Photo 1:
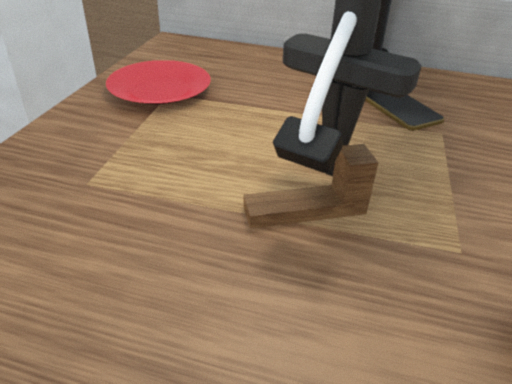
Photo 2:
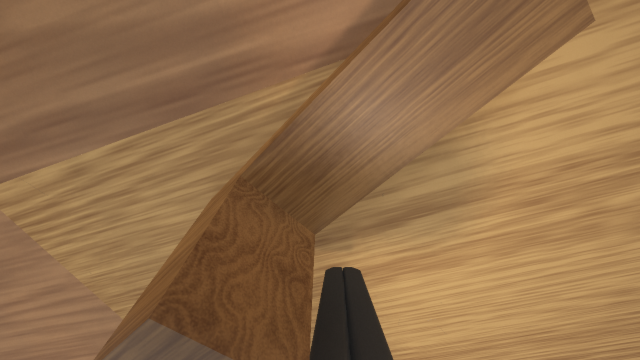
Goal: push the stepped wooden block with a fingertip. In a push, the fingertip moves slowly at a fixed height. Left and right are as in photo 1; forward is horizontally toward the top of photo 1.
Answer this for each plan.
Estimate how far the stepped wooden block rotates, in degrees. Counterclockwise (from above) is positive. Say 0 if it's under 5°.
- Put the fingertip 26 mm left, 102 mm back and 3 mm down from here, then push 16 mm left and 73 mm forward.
-43
